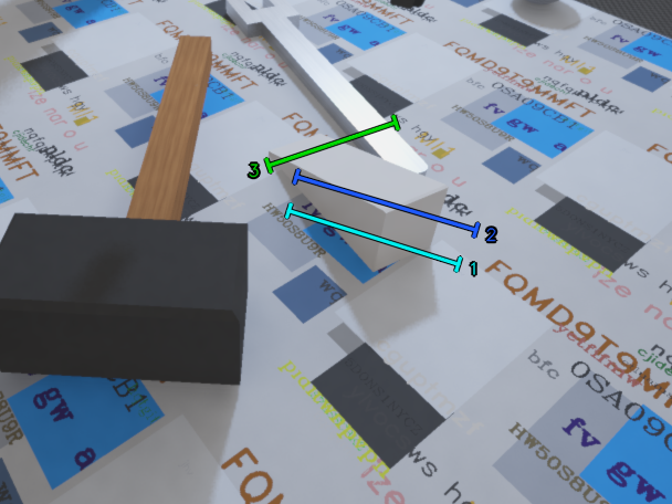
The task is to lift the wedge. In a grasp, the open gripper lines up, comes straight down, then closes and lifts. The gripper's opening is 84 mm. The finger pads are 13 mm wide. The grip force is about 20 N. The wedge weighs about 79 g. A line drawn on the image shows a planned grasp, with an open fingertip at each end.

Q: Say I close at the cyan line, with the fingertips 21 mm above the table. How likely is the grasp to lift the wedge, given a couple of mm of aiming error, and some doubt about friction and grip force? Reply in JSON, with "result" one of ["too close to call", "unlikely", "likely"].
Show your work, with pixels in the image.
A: Open fingertips: (288, 210) and (458, 264)
Way in: clear.
The fingers overlap it by 20 mm from their tips.
They meet a corner or a slope.
That's too steep for friction to hold.
Answer: {"result": "unlikely"}
